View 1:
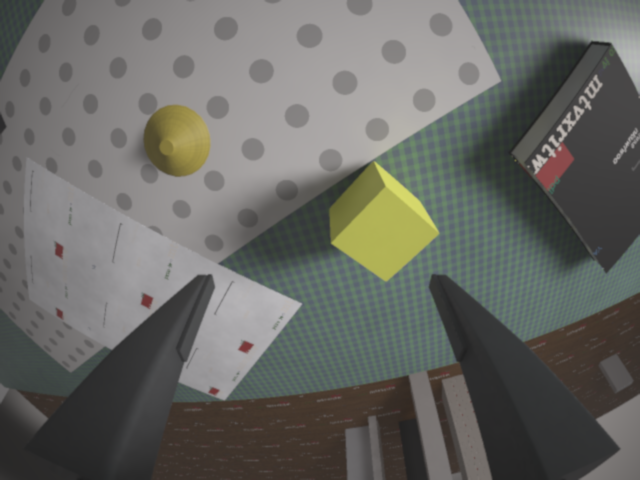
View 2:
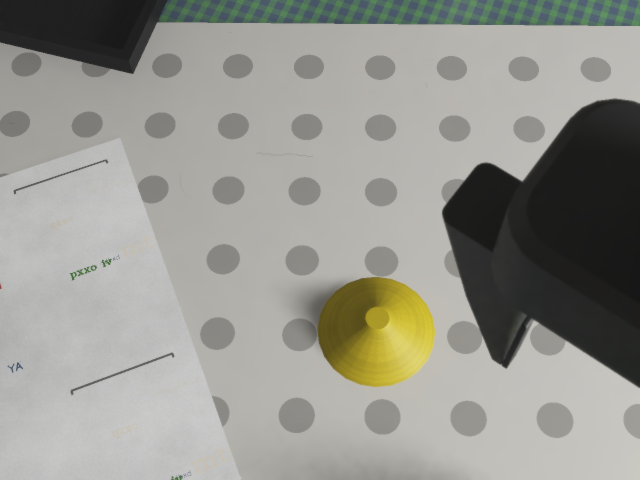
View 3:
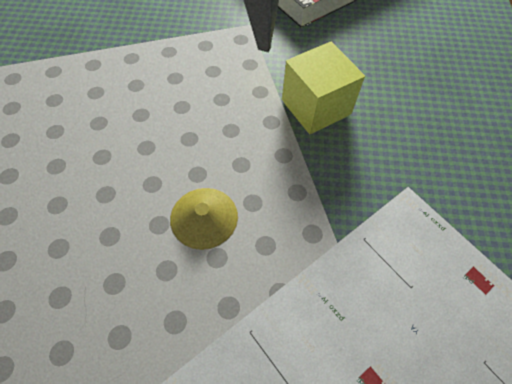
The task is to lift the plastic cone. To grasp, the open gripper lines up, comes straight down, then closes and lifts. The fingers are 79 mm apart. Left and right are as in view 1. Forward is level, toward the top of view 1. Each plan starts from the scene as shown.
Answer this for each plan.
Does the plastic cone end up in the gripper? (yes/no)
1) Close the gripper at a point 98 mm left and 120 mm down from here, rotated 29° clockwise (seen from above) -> no
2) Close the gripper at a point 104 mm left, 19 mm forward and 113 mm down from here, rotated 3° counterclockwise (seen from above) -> no
